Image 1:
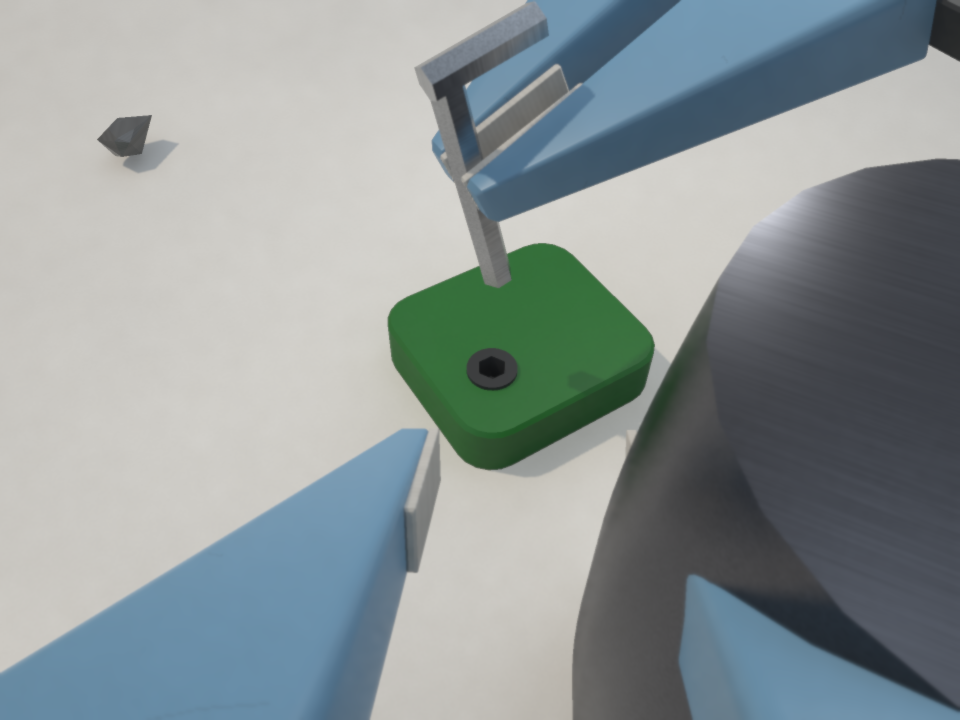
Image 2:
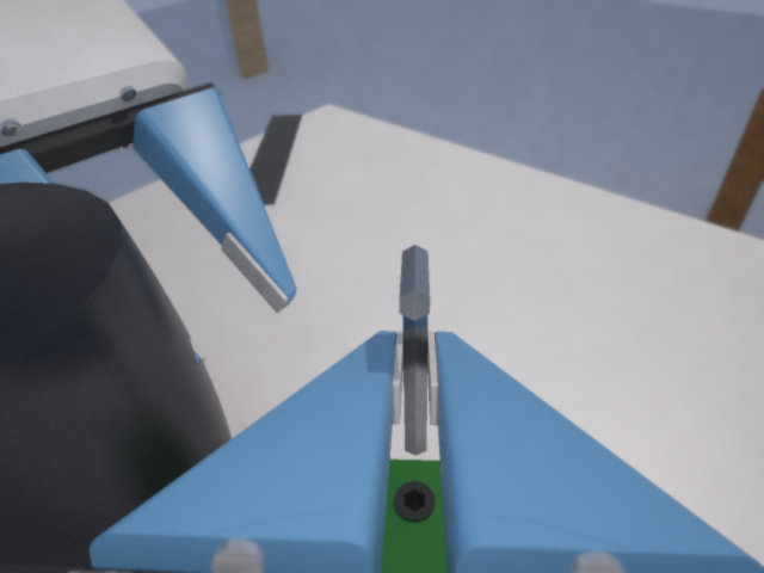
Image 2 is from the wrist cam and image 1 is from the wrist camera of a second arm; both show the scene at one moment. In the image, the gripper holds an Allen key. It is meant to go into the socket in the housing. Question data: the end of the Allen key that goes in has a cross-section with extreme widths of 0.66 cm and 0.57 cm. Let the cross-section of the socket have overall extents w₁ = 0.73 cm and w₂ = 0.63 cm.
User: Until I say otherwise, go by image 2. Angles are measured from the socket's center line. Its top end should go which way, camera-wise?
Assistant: Toward the camera.
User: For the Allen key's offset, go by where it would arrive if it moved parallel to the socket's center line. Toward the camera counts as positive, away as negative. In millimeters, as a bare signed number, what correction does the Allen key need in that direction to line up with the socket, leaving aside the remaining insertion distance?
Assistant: -1
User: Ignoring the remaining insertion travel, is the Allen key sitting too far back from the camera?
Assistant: No.
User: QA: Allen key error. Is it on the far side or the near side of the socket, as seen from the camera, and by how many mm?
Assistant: Near side, 1 mm
